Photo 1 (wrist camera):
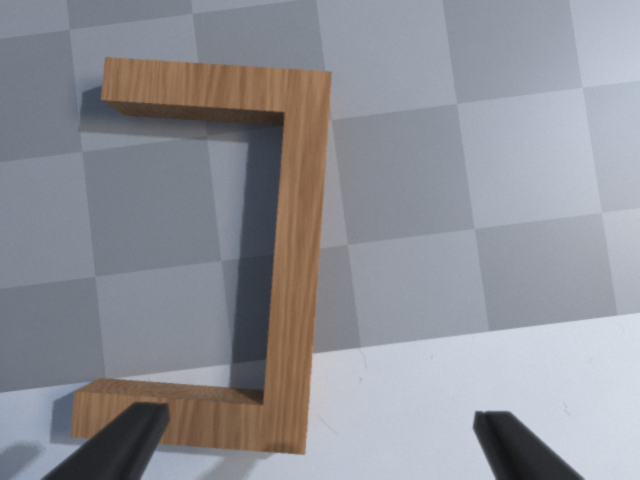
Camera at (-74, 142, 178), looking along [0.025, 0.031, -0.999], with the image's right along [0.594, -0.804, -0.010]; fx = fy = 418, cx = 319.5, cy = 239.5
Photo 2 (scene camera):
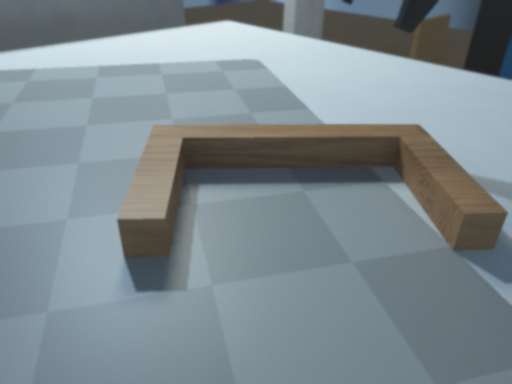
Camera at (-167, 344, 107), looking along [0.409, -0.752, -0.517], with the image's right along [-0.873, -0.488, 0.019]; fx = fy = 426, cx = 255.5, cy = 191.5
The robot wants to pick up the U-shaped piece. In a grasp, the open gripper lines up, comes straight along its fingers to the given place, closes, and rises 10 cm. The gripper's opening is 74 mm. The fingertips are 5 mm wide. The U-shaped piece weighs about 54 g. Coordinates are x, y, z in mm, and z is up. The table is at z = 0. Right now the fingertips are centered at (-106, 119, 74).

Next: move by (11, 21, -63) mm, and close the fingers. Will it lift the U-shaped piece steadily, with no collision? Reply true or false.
true

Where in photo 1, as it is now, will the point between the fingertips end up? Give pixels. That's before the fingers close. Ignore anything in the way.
(295, 300)

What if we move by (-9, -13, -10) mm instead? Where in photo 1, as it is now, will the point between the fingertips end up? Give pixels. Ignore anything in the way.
(341, 458)

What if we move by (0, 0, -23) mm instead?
(321, 385)

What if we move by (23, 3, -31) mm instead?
(355, 314)
